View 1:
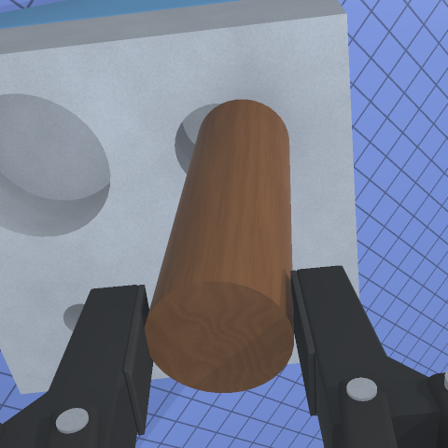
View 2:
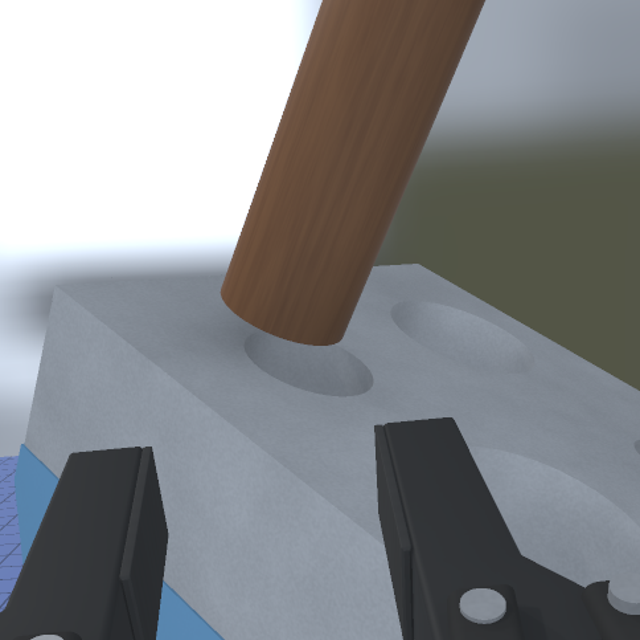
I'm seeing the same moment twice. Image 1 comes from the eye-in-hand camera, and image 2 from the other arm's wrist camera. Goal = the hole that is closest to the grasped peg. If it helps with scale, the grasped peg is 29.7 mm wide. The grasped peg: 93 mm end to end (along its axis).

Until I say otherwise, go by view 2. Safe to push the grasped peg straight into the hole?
No. Tilt the grasped peg's tail end 3.7° to the left, pivoting on its tip. Move the grasped peg 9.2 mm to the right and 1.8 mm nearer to the camera. Then push it straight in.
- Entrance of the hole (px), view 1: (220, 148)
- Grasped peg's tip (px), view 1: (243, 143)
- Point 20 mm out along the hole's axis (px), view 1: (218, 172)
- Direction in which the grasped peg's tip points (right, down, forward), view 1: [0.00, -0.56, 0.83]
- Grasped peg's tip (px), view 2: (283, 311)
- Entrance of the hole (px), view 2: (309, 361)
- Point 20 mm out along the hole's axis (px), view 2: (335, 282)
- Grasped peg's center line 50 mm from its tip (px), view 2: (365, 99)
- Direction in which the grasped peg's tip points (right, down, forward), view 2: [-0.37, 0.83, 0.41]
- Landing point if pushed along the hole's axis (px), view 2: (272, 346)
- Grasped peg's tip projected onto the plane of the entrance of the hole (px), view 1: (243, 133)
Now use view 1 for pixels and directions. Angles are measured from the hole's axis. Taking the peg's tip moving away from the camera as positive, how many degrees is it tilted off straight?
-2.6°
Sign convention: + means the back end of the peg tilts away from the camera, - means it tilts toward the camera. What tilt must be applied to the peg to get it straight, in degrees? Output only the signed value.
-2.6
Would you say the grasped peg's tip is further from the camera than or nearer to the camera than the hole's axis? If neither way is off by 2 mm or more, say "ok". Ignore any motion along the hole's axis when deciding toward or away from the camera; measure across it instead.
Nearer
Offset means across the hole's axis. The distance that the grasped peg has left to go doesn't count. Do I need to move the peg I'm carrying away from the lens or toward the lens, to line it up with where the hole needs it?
I need to move it away from the lens.
